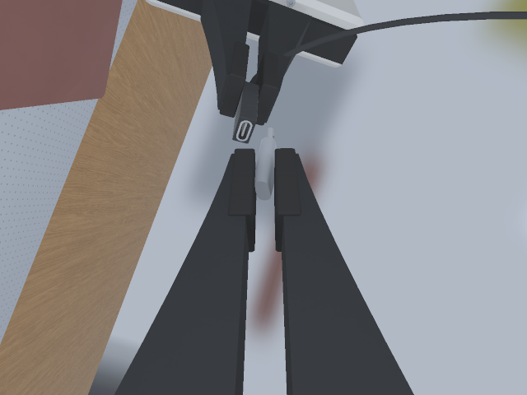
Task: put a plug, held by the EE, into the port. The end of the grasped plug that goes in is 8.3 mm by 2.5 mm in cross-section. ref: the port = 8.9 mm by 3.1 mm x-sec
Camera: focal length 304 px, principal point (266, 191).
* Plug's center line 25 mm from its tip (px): (263, 183)
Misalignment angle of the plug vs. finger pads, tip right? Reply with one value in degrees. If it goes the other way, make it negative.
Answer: 6.8
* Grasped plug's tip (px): (271, 135)
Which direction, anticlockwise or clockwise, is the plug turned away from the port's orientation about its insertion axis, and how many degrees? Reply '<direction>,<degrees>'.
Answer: anticlockwise,27.5
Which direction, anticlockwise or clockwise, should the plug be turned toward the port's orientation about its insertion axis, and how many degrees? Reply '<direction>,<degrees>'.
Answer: clockwise,27.5
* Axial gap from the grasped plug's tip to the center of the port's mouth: 0.4 mm
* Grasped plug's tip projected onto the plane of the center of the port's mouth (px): (271, 134)
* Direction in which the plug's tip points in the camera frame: [0.12, -0.76, 0.64]
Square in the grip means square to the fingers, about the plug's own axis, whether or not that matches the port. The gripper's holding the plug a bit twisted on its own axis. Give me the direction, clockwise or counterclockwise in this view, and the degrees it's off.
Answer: Counterclockwise, 8.8°
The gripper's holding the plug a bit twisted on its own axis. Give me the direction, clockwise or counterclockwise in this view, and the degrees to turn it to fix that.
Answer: Clockwise, 8.8°
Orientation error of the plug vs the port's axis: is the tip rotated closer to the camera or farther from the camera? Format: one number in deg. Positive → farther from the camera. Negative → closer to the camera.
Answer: 0.9
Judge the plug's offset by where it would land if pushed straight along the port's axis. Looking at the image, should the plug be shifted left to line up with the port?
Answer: Yes
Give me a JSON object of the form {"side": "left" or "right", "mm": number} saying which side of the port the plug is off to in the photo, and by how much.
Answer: {"side": "right", "mm": 10.8}
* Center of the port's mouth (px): (244, 131)
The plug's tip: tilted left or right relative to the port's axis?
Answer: Right
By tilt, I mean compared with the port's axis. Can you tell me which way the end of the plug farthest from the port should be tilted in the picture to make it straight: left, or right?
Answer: Right
